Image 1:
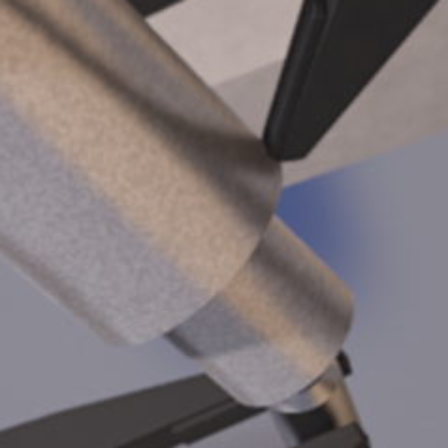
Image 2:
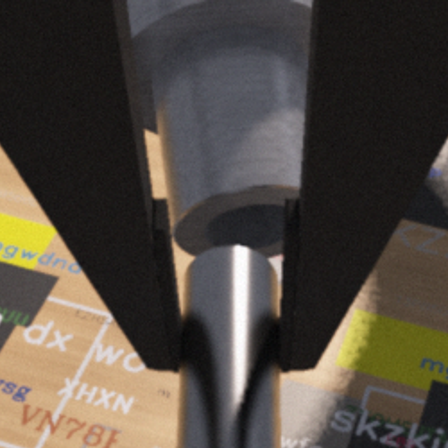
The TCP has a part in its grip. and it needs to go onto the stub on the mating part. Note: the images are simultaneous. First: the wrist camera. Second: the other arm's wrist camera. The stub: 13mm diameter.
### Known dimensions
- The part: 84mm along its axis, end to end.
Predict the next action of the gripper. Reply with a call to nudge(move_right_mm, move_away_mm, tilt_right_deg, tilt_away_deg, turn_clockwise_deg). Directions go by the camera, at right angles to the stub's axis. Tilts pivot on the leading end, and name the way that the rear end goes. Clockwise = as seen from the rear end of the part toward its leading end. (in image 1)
nudge(-0.9, 3.1, 20, -12, 0)
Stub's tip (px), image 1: (295, 371)
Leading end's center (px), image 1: (289, 341)
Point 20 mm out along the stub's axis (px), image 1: (259, 287)
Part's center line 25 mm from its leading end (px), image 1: (177, 238)
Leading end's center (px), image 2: (252, 228)
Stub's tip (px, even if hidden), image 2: (231, 271)
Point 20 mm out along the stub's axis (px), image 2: (232, 174)
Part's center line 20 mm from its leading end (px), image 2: (233, 102)
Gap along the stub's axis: 10.2 mm
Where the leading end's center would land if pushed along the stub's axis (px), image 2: (252, 278)
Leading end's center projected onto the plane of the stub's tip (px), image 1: (307, 382)
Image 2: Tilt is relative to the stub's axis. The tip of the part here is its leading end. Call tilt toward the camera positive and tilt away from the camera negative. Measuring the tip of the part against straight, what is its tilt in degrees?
-22°
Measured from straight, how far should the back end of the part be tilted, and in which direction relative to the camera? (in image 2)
22°, away from the camera
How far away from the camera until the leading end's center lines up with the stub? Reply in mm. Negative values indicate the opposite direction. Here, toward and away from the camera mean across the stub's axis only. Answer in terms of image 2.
-1.4
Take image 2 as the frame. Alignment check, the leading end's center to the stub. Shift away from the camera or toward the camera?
Toward
